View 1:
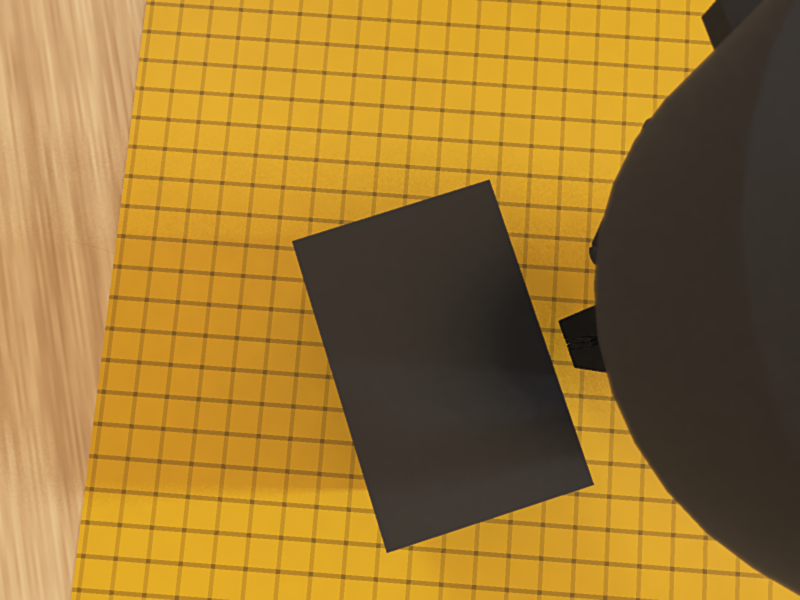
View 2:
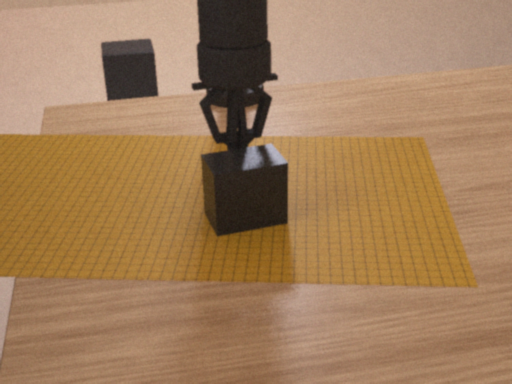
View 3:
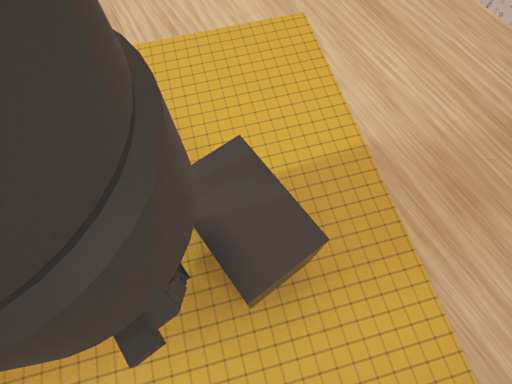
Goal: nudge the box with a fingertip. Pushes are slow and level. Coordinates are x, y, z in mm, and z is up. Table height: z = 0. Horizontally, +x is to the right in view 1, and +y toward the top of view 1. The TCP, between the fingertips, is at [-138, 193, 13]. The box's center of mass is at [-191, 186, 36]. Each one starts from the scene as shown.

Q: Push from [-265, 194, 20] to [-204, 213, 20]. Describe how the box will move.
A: It slides, and turns clockwise by about 25° (seen from above).

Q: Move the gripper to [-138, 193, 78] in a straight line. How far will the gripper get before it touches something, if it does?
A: All the way

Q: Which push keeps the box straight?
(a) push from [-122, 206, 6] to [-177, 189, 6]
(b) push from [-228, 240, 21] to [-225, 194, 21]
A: (a)

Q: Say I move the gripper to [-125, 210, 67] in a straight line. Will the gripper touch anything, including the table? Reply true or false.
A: false
